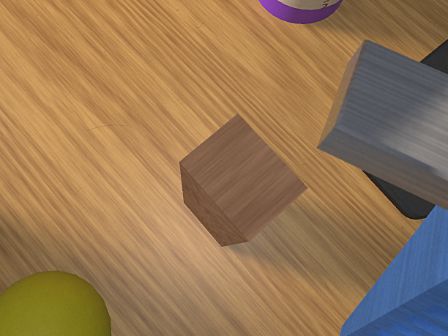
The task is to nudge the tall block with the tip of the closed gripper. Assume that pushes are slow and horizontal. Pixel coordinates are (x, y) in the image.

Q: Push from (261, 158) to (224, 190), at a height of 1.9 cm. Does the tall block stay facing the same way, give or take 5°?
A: No
